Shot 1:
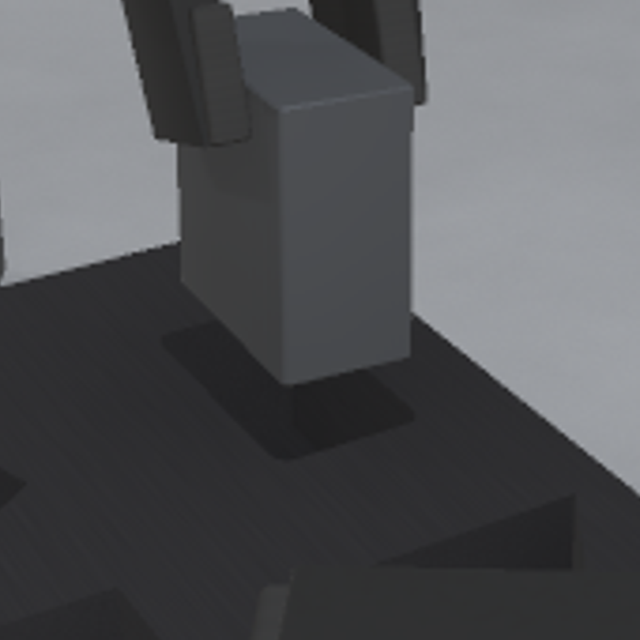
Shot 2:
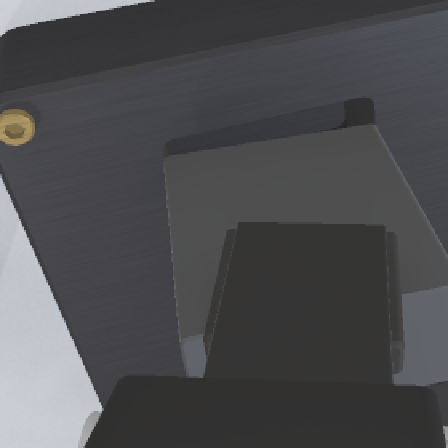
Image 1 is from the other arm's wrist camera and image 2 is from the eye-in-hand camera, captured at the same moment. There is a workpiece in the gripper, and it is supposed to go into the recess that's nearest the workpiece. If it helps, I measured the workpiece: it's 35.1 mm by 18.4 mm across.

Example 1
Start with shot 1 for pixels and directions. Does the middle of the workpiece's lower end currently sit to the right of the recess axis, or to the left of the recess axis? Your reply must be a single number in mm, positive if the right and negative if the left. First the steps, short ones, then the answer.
Leading end at (292, 318), recess at (283, 376)
Gap along the axis ≈ 7.5 mm
Pushed straight in, it lands at (293, 367)
Its miss has a component of 10.2 px to the right
Scale that way ≈ 7.43 px/mm
Offset = 10.2 / 7.43 = 1.4 mm
=> 1.4
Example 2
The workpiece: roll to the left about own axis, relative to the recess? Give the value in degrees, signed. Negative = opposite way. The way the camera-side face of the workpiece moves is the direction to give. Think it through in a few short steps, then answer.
Across its leading end, its midline runs from (228, 332) to (354, 304)
Matched to the recess, that would run from (230, 334) to (352, 303)
So it's rolled about 3° to the left
=> 3
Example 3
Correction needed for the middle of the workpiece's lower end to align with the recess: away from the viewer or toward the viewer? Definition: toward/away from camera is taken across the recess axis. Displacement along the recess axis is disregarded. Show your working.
Shot 1: leading end at (292, 318), recess at (283, 376)
Shot 2: leading end at (275, 183), recess at (276, 165)
Let g be the gap along the axis, d the offset away from shot 1's camera, and s the offset to the right in shot 1
s ≈ 1.4 mm
In shot 1 it looks 7.7 mm out along the axis: 0.86 g + 0.51 d = 7.7
In shot 2 it looks 2.8 mm out along the axis: 0.63 g - 0.46 d - 0.62 s = 2.8
Solving: g = 7.6 mm, d = 2.4 mm
=> toward
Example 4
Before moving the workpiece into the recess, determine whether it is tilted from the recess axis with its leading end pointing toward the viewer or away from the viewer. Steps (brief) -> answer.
Leading end at (292, 318)
30 mm back along its center line: (289, 108)
If it were straight, that would be at (286, 112)
The difference has a component of 4.1 px away from the viewer
At about 3.08 px/mm, that's 4.1 / 3.08 = 1.3 mm
Its rear end leans asin(1.3 / 30) = 2° that way, so its leading end points toward the viewer
=> toward
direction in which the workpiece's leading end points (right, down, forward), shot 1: [-0.02, 0.92, 0.39]
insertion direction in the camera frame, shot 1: [-0.01, 0.90, 0.43]
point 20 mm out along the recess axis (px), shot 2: (304, 241)
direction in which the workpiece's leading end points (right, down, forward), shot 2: [-0.21, -0.53, 0.83]
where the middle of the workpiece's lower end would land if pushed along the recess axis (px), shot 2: (266, 157)
